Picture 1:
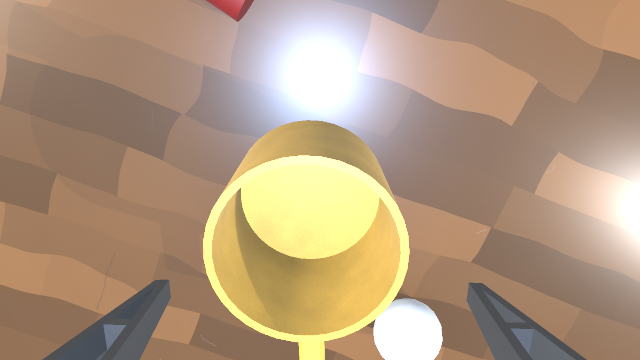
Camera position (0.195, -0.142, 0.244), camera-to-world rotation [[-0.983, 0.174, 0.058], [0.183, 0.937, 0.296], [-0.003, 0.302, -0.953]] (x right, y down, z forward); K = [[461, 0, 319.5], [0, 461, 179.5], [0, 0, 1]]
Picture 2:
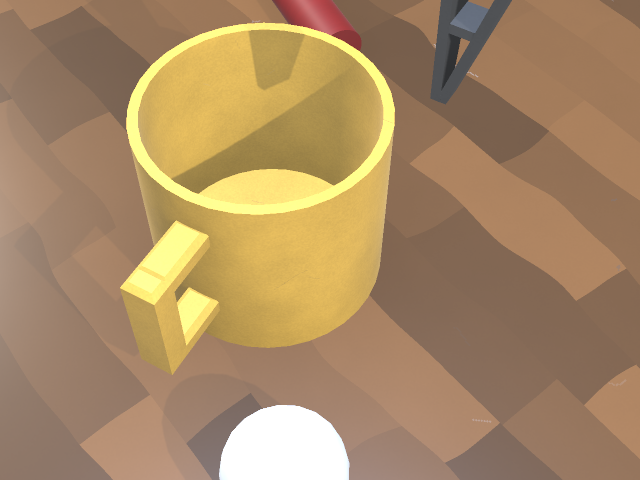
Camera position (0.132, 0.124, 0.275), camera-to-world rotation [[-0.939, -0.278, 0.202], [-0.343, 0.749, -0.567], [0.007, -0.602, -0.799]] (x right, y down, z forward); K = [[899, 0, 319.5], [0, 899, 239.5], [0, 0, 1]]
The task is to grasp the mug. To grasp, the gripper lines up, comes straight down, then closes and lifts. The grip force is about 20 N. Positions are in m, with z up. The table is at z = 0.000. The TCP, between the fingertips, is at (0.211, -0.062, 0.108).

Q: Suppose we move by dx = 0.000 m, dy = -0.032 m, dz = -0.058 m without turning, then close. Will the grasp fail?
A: Yes.

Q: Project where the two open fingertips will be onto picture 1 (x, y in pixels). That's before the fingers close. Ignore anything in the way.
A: (191, 155) and (420, 157)

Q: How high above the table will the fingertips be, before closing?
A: 0.049 m

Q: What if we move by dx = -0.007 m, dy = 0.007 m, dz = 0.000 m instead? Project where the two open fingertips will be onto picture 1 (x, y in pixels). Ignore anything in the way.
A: (196, 303) and (491, 306)

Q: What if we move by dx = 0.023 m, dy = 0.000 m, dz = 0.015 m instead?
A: (83, 326) and (408, 329)

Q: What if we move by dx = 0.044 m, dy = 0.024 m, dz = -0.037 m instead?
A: (115, 308) and (346, 310)

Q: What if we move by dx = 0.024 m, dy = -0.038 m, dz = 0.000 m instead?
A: (63, 195) and (381, 198)
